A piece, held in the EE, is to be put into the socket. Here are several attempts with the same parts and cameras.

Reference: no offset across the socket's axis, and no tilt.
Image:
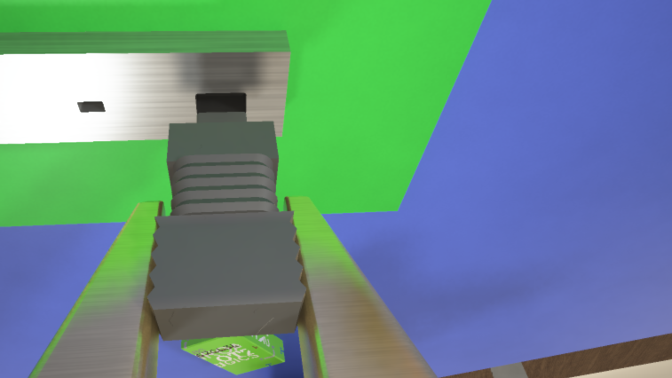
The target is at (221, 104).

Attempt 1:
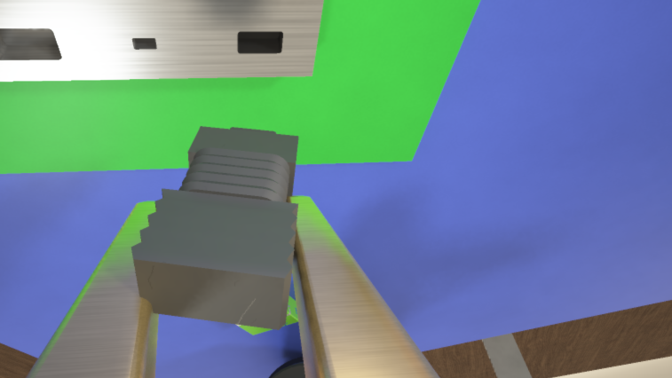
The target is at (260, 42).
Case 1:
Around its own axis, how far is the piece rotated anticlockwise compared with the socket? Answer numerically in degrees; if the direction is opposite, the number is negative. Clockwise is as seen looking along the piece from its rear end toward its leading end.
0.0

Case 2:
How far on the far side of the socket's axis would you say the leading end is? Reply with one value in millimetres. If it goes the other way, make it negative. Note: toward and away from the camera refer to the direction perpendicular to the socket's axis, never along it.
+8.4

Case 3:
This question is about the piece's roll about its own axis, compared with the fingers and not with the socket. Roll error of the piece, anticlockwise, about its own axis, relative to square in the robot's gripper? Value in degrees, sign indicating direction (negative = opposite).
-1.5

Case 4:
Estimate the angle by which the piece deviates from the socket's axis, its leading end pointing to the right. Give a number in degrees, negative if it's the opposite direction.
+10.3
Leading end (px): (253, 139)
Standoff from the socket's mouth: 30.1 mm

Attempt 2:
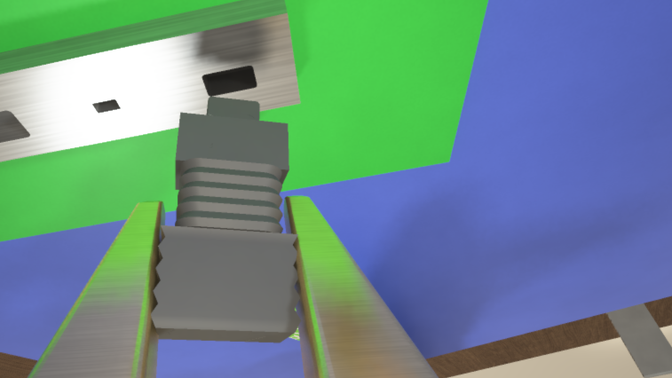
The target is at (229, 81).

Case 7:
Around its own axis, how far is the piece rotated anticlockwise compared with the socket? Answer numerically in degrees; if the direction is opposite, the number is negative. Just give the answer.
-19.4

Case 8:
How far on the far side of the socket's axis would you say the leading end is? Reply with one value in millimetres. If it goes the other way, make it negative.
-0.4

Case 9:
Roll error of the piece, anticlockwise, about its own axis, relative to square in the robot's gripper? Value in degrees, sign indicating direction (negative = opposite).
-6.4

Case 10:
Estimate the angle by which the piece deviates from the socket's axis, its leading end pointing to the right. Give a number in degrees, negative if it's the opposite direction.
+5.2
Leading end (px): (232, 106)
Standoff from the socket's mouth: 9.8 mm

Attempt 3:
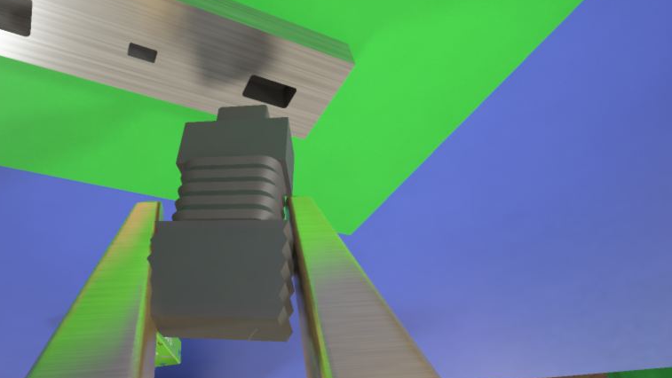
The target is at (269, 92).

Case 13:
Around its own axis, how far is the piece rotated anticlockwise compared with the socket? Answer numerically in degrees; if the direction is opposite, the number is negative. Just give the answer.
+33.0

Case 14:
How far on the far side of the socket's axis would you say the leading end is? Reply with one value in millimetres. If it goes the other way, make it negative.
-1.2

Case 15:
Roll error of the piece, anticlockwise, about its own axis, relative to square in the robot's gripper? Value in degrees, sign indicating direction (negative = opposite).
+12.0

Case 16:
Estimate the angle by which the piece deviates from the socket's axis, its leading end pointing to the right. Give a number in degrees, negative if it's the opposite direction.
+9.7
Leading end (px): (245, 114)
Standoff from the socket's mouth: 8.8 mm

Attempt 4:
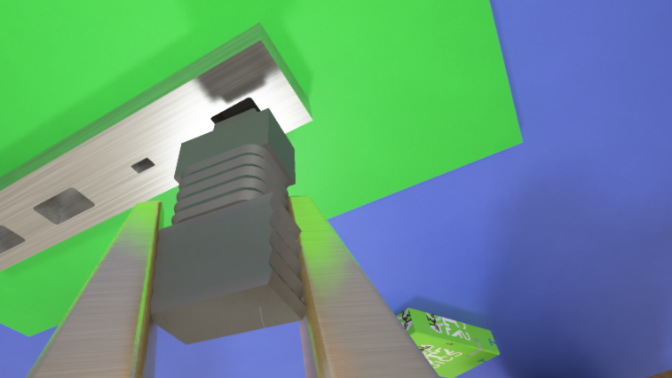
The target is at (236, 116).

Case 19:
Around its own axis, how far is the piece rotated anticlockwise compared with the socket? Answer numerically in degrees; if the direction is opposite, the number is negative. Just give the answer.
-3.4

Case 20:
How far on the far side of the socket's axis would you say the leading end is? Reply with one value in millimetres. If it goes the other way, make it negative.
-2.7

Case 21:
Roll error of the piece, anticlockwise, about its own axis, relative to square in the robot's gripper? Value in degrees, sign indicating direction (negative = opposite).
+29.7

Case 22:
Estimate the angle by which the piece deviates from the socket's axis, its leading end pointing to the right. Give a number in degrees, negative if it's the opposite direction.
+3.1
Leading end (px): (239, 124)
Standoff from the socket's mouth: 6.9 mm

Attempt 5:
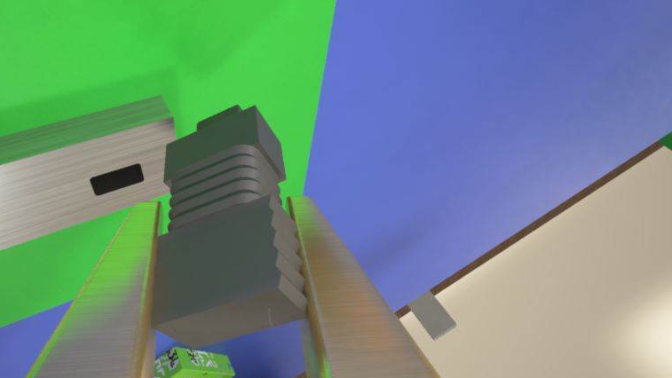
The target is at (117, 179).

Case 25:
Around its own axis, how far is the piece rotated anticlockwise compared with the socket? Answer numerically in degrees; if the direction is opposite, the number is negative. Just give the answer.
+28.8

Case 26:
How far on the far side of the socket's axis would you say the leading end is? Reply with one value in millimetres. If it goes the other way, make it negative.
-6.9

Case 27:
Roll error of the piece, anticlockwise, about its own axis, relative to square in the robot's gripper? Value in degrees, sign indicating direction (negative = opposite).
+28.8

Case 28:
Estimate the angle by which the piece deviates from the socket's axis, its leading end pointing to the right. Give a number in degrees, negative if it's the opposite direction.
+21.4
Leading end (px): (223, 121)
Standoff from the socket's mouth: 4.4 mm

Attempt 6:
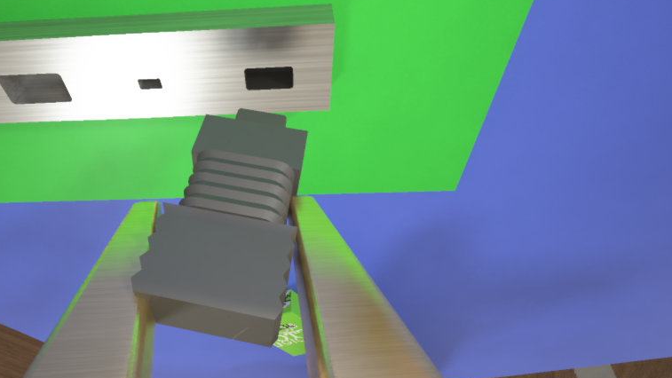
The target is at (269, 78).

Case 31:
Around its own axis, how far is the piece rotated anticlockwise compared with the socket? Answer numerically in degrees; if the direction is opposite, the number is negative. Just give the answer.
-6.3

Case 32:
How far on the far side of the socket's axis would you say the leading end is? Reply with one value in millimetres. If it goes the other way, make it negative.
+0.7

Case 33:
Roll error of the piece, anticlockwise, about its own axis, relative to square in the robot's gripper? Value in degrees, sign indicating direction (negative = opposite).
+0.3

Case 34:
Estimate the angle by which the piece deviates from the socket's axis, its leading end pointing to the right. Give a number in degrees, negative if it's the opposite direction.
+9.9
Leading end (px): (262, 120)
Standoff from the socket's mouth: 15.9 mm

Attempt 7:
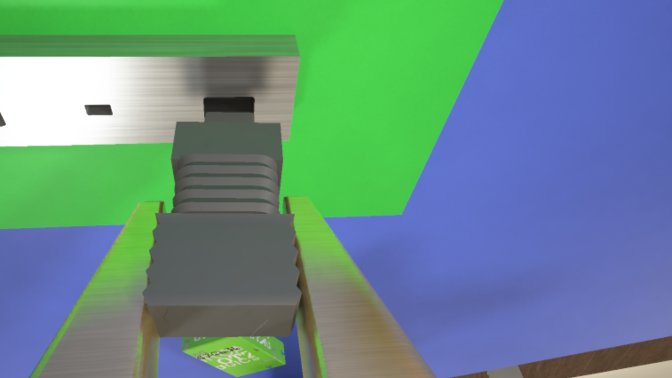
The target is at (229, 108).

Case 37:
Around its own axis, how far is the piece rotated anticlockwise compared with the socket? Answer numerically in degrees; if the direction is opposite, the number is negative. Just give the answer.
+0.5

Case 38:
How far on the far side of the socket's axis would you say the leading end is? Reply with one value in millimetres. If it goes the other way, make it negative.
-0.3

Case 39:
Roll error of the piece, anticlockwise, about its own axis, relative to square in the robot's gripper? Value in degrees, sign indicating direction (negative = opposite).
0.0

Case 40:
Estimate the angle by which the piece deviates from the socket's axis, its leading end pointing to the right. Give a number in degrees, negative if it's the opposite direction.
+3.3
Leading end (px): (229, 121)
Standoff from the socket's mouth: 5.3 mm
